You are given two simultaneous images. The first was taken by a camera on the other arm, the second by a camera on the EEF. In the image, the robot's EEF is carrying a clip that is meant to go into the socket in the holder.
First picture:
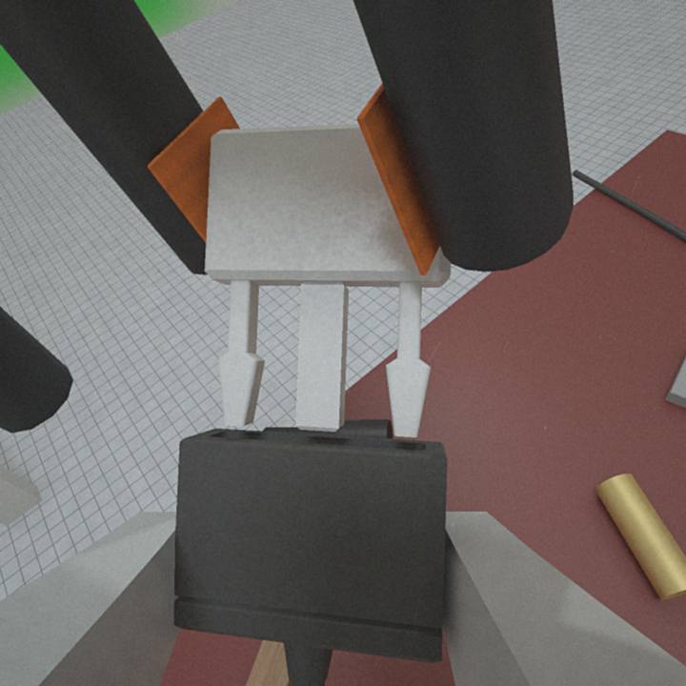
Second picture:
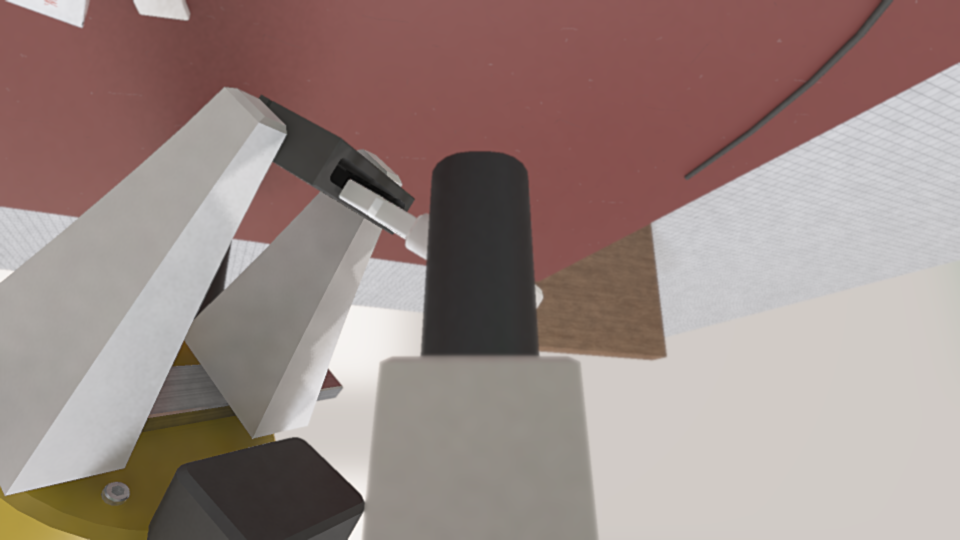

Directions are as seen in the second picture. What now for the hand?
Shift the clip 2.4 mm up in the image and 0.8 mm toward the camera. Then guide it straight in.
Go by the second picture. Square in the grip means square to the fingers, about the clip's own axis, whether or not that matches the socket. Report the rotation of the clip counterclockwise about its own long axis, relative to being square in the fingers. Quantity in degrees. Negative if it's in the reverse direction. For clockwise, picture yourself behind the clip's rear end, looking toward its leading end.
+25
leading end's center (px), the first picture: (320, 428)
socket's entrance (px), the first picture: (316, 440)
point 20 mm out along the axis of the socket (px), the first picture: (322, 287)
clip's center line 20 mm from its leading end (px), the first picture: (326, 270)
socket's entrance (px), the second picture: (371, 193)
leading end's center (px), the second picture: (374, 208)
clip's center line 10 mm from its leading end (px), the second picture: (409, 229)
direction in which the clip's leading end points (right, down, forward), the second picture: [-0.80, -0.47, 0.37]
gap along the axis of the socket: 1.8 mm
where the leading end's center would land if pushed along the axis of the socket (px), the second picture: (367, 204)
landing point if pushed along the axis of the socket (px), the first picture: (319, 443)
